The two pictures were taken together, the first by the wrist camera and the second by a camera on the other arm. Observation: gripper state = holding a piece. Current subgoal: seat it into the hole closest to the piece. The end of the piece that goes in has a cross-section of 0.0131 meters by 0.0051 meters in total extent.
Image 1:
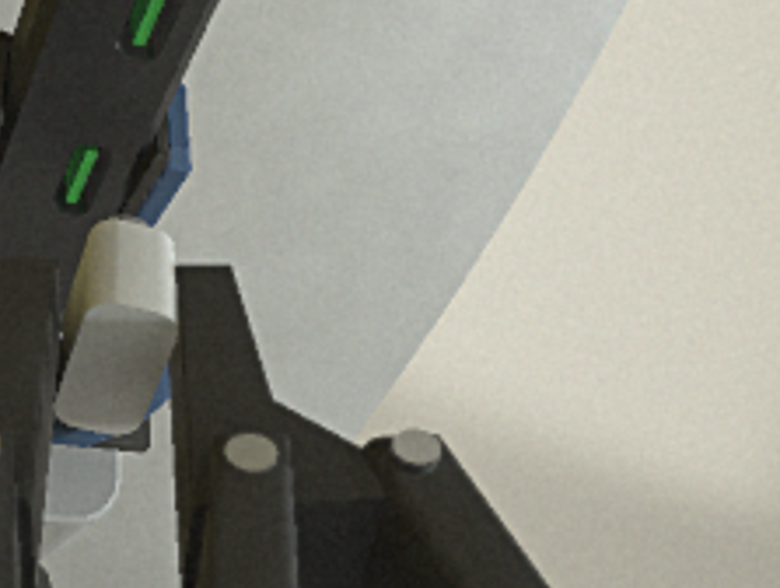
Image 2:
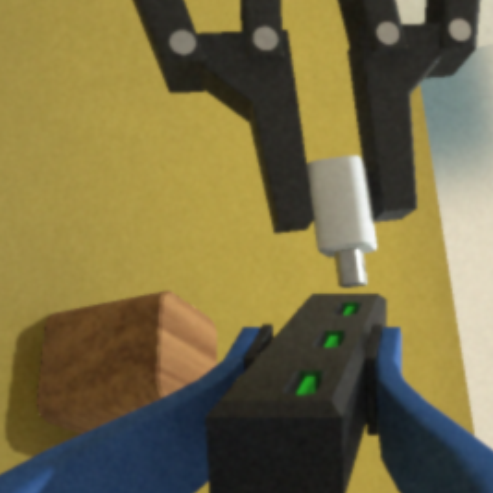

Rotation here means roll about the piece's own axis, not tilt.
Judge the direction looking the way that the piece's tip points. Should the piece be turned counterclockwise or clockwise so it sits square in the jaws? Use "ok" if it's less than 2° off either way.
Counterclockwise
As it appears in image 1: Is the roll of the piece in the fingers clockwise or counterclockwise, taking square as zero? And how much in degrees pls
Clockwise, 14°
